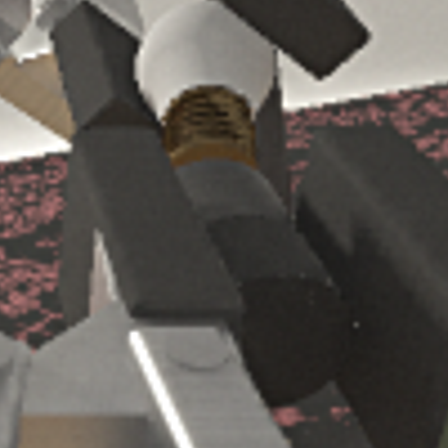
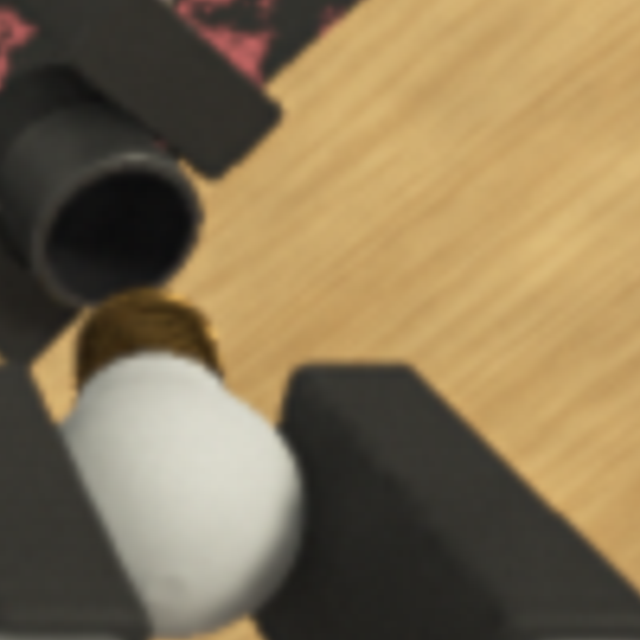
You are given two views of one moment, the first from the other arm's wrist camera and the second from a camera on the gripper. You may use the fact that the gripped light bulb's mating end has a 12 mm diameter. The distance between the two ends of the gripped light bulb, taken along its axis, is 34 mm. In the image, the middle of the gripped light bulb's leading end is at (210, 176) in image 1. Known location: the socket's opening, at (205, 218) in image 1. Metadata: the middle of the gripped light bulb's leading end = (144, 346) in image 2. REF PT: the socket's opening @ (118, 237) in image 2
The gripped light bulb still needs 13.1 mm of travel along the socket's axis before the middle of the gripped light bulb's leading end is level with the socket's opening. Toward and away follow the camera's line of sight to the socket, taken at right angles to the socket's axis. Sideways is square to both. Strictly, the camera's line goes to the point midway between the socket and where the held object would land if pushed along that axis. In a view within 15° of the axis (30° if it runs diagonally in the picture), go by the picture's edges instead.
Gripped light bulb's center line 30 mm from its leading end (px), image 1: (203, 46)
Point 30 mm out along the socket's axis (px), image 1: (153, 112)
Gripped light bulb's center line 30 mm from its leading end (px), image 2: (164, 554)
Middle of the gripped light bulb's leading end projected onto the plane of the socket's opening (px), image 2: (96, 276)
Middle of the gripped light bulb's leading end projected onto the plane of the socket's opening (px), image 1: (239, 228)
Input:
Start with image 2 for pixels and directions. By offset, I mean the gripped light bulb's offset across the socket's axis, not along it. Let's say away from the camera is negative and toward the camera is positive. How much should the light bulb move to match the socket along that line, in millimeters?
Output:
+2.3 mm
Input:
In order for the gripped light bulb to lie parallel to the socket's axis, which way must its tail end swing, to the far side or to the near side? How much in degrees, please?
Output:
Far side, 11 degrees
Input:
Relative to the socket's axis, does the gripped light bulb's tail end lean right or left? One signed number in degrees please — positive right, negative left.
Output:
-13
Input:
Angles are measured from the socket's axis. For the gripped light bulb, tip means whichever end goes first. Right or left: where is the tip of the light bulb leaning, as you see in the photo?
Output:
right
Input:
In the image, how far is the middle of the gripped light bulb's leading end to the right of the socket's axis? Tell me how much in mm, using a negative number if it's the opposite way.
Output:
-3.6
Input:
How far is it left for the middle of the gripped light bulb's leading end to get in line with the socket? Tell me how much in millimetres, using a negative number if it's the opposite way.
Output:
-3.6
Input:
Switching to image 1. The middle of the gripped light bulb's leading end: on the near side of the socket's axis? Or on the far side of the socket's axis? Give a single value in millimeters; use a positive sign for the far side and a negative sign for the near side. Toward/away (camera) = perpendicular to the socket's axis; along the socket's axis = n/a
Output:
+3.2
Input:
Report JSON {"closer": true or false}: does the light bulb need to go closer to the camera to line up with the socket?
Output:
{"closer": true}
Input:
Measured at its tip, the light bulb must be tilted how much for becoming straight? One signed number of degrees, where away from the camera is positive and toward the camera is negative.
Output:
-7°
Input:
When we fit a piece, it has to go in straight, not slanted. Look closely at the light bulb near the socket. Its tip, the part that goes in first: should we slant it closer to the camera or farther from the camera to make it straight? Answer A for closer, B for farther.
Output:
A
